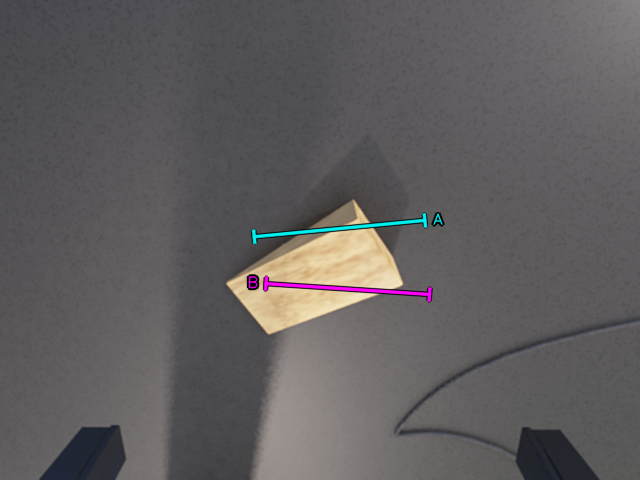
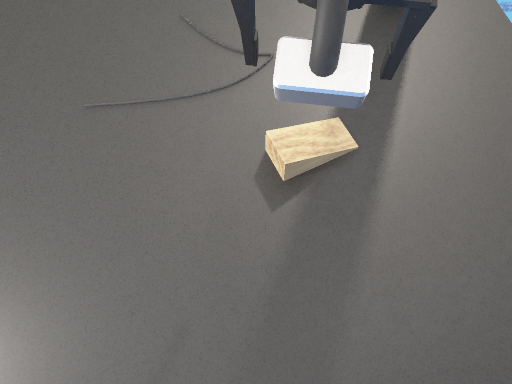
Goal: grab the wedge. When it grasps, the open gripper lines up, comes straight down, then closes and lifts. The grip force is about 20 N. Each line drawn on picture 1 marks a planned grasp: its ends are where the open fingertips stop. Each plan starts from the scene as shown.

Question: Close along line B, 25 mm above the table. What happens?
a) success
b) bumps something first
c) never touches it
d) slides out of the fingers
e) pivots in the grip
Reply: d

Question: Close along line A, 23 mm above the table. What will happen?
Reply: It slips out as the fingers close.
